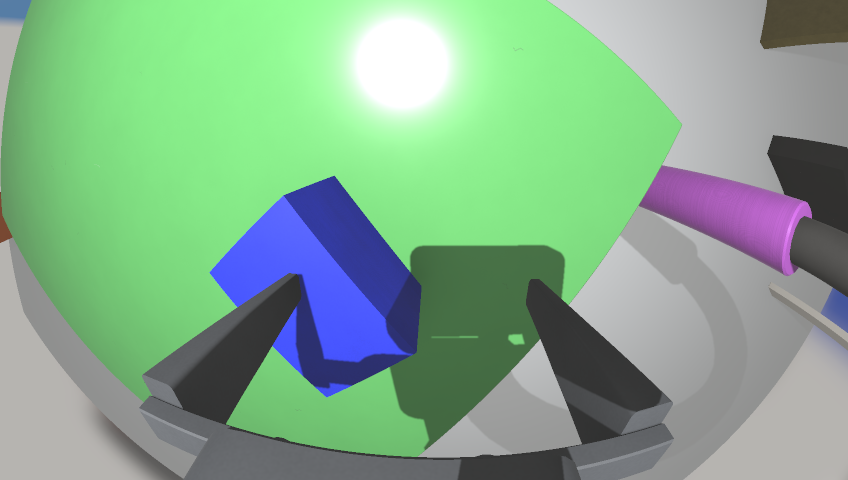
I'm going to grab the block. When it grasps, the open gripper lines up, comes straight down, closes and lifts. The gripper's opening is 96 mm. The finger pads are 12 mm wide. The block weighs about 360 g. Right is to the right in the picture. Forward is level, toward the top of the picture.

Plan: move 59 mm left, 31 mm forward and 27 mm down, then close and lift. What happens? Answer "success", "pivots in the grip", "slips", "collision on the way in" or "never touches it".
slips

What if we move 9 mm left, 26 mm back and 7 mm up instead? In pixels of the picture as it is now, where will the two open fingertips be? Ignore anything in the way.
(286, 342) and (501, 352)

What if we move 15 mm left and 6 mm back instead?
(271, 295) and (490, 304)
